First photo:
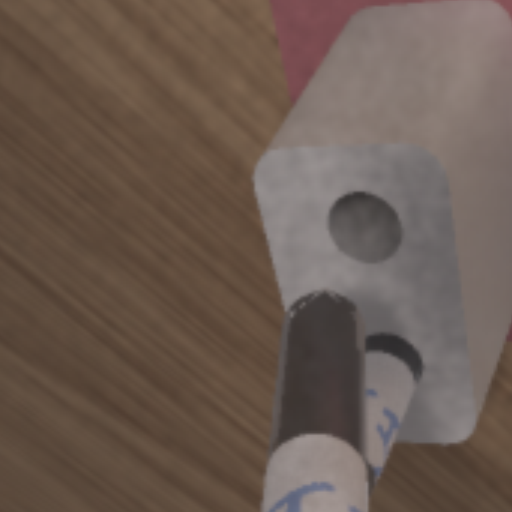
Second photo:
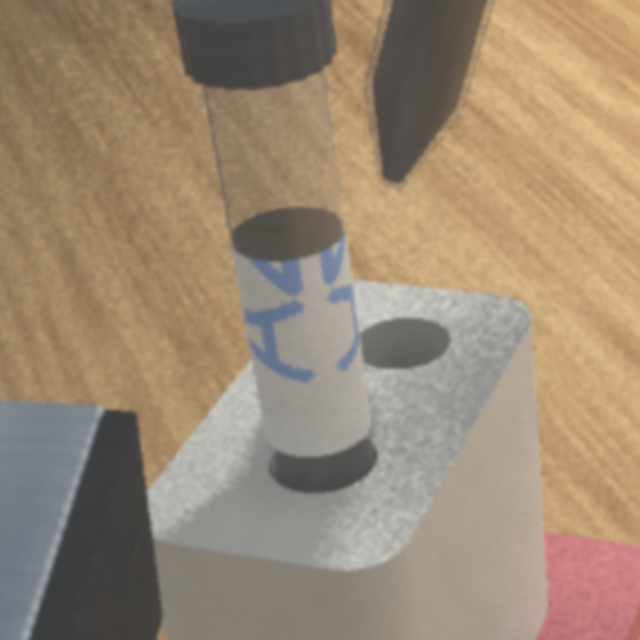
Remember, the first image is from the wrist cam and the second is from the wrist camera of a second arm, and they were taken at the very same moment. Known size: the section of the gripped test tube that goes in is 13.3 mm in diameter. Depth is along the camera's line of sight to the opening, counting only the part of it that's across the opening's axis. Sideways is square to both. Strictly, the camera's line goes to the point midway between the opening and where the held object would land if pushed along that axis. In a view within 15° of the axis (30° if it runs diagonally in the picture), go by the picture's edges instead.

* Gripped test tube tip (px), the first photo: (325, 298)
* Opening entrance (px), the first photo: (364, 228)
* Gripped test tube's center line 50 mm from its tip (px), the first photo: (317, 460)
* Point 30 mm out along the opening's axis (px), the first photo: (313, 328)
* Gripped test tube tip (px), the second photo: (391, 183)
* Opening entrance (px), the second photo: (401, 342)
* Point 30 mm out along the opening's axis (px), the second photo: (379, 146)
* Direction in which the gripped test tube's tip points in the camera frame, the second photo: [-0.26, 0.78, 0.57]
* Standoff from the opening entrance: 23.9 mm
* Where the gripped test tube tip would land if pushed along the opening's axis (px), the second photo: (408, 337)
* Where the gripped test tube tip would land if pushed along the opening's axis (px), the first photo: (365, 219)

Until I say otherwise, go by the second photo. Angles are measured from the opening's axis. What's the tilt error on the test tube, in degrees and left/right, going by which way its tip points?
20° left

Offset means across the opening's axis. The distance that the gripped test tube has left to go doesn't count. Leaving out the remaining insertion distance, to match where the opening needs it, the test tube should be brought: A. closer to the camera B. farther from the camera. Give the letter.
A

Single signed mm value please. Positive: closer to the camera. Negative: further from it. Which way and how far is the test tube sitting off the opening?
-1.4

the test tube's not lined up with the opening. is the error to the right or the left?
to the right

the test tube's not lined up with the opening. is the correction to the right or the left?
to the left

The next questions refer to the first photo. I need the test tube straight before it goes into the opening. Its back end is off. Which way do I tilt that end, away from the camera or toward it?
Away from the camera.
